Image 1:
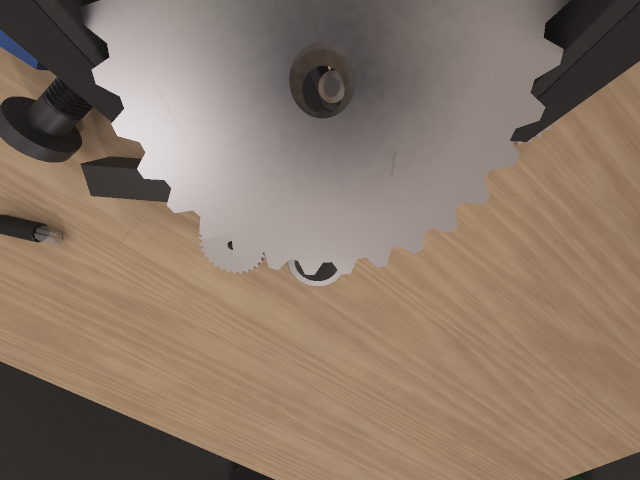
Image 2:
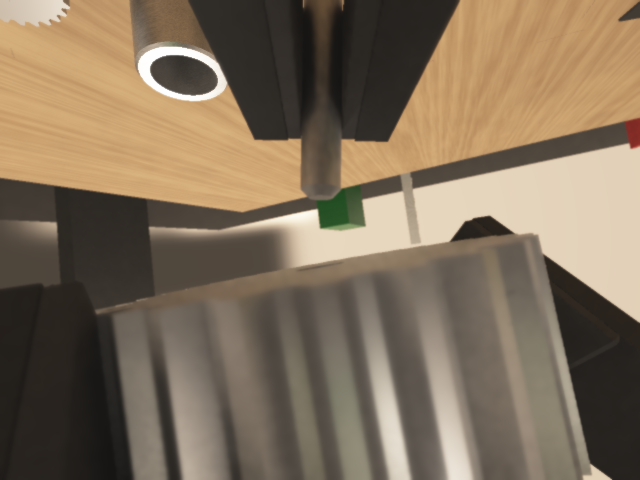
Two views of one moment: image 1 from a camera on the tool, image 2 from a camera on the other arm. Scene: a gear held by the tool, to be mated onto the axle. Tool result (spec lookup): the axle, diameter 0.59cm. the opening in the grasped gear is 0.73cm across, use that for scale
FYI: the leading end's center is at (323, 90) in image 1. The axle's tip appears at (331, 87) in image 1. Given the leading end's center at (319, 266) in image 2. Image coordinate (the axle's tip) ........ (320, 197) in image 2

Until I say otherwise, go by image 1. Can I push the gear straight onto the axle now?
No. Tilt the gear's back end 10° left and 5° down in the image, pivoting on its leading end. Then push it straight on.
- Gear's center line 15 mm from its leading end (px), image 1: (322, 84)
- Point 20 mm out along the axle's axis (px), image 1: (310, 93)
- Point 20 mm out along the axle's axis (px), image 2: (318, 339)
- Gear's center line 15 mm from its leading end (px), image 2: (338, 373)
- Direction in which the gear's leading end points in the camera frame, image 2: [-0.18, -0.98, 0.06]
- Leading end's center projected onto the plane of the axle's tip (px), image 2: (320, 197)
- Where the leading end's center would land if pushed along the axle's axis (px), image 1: (331, 88)
